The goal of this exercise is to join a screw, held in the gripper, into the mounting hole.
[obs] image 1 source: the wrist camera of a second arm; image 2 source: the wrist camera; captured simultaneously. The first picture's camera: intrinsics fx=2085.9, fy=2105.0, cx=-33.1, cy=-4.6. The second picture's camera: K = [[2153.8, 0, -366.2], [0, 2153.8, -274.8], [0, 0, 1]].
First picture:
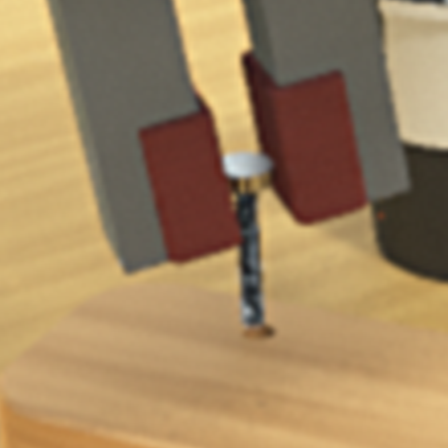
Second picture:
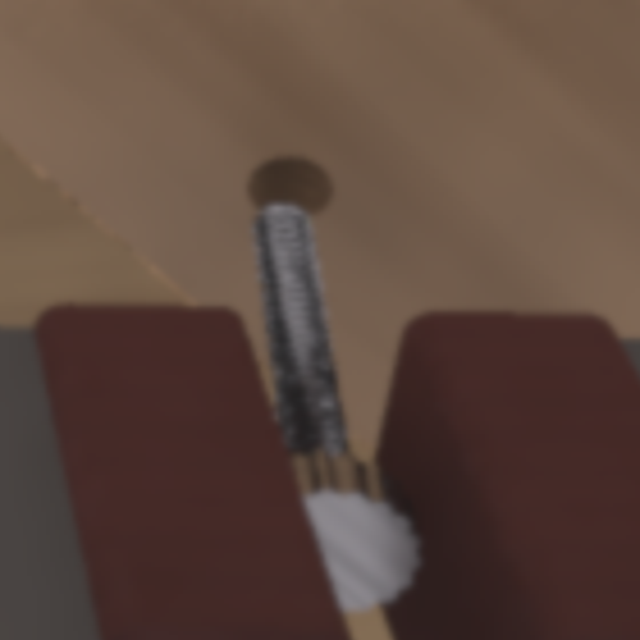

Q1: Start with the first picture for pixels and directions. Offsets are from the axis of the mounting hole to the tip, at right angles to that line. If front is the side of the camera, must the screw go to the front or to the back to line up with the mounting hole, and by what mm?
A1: To the front, 2.2 mm.
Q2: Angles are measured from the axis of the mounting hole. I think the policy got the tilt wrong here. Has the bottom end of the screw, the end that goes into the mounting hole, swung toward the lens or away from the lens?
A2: away
